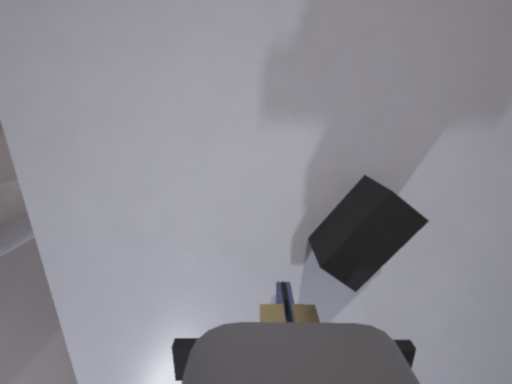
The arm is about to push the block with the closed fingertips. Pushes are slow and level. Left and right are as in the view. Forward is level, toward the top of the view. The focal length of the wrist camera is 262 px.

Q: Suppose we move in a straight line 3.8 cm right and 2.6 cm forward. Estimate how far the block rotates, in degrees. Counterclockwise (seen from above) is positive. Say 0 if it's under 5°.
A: 24

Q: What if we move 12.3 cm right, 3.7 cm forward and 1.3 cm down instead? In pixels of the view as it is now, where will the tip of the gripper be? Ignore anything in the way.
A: [467, 234]

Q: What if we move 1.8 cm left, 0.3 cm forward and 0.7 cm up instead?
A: [256, 298]
